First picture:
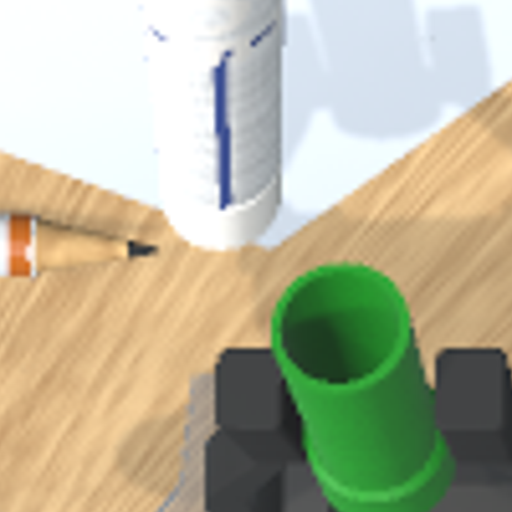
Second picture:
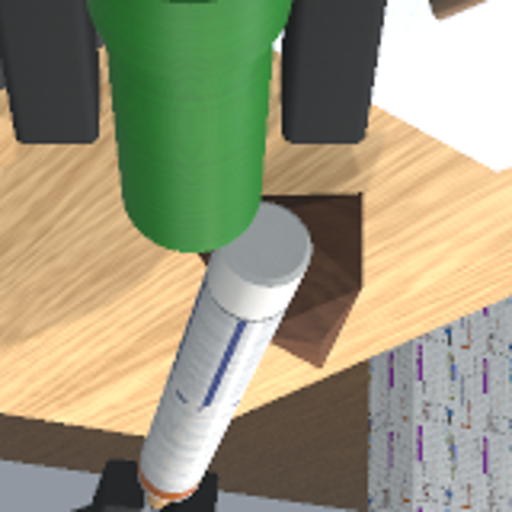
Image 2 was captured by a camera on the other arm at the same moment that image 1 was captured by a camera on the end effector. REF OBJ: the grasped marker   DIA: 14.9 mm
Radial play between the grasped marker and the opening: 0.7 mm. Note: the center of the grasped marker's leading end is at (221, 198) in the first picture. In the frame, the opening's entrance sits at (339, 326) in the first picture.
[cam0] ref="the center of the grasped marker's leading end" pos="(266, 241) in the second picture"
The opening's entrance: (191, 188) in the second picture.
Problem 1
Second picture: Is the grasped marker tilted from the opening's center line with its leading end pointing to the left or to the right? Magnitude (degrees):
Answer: 9 deg right
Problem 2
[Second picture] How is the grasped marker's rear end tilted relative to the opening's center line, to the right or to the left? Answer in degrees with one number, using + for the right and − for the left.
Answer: -9
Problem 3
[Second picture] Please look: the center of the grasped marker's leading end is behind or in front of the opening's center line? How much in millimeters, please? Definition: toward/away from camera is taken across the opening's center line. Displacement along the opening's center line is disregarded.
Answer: 7 mm behind
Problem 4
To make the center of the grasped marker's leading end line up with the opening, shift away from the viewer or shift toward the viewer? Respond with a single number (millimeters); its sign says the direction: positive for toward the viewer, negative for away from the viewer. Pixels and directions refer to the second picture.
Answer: 7
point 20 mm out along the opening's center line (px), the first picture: (319, 266)
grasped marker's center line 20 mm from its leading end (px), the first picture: (218, 129)
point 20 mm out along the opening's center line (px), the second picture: (192, 256)
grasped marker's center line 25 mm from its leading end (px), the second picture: (236, 311)
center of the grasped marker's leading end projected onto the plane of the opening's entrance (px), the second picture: (276, 147)
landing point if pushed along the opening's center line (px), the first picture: (257, 284)
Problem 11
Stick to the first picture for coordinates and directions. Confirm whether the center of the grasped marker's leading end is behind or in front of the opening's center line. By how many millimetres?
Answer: 10 mm behind
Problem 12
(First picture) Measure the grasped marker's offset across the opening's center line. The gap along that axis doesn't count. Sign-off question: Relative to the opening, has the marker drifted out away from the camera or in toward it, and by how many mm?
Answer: Out away from the camera, 10 mm
